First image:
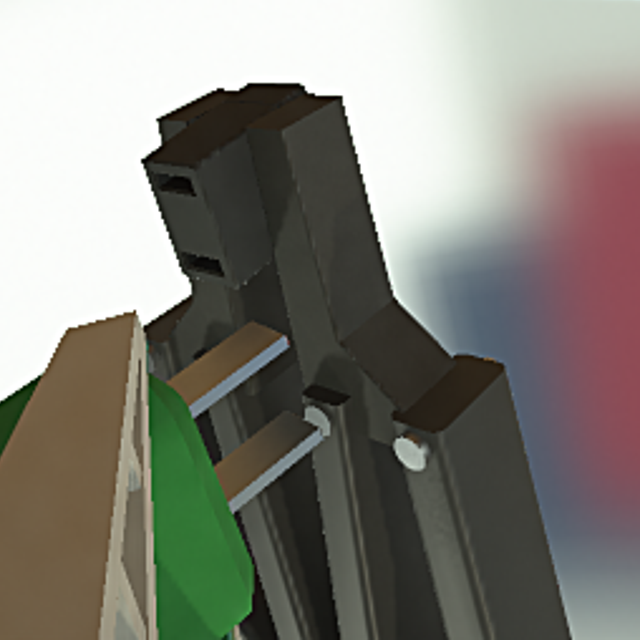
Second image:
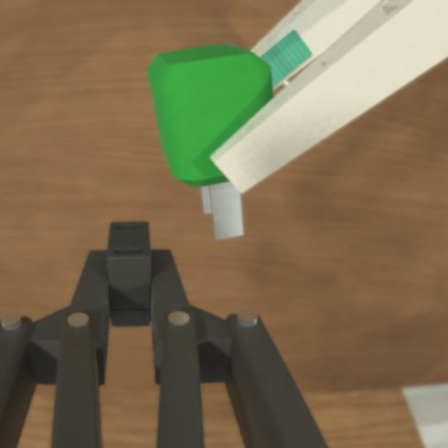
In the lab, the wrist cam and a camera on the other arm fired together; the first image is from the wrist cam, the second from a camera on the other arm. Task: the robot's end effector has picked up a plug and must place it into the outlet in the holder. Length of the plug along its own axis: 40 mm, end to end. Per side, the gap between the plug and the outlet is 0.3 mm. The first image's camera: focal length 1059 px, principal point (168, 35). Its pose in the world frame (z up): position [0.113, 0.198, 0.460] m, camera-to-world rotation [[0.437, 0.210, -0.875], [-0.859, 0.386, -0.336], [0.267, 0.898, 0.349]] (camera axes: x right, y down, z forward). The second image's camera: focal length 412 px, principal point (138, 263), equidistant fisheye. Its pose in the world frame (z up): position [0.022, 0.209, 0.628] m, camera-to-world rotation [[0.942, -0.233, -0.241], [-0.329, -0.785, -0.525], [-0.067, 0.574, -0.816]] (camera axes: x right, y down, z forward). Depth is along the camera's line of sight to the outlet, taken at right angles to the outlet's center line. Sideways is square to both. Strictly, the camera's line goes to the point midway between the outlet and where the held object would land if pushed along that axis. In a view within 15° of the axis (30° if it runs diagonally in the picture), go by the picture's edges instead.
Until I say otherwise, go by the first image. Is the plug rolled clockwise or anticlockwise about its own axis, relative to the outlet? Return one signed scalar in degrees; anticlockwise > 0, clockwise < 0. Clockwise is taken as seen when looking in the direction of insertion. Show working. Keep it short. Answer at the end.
Across its tip, its midline runs from (270, 326) to (308, 427)
Matched to the outlet, that would run from (271, 327) to (306, 426)
So it's rolled about 3° anticlockwise
So: 3
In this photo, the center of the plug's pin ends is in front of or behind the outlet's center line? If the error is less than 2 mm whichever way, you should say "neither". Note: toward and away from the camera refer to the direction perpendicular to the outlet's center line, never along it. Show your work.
The first image: tip at (289, 377), outlet at (187, 224)
The second image: tip at (222, 223), outlet at (129, 237)
Let g be the gap along the axis, d the offset away from the first image's camera, and s the offset downward in the first image
s ≈ 22.2 mm
In the first image it looks 1.5 mm out along the axis: 0.85 g + 0.53 d - 0.05 s = 1.5
In the second image it looks 2.9 mm out along the axis: 0.86 g - 0.3 d - 0.42 s = 2.9
Solving: g = 10.2 mm, d = -11.5 mm
So: in front
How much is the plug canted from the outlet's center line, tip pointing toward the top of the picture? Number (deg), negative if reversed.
-6
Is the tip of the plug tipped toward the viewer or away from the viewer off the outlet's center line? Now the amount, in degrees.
toward, 9°
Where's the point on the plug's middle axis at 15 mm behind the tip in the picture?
(189, 454)
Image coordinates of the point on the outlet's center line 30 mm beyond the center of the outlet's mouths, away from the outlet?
(18, 359)
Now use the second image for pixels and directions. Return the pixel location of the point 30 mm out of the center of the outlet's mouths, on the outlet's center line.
(126, 129)
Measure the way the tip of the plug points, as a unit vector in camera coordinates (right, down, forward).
[0.19, 0.81, 0.56]
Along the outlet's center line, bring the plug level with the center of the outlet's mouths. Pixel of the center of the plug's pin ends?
(218, 259)
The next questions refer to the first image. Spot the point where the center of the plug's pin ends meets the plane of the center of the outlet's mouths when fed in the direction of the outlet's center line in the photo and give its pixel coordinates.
(340, 326)
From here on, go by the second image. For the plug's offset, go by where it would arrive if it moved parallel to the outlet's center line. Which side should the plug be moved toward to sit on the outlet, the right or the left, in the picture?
left
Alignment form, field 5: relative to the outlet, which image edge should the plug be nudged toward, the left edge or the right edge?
Left edge
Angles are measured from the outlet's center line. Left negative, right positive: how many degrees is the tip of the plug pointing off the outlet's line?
10°
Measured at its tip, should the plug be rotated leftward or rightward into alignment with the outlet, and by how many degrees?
Leftward, 10°
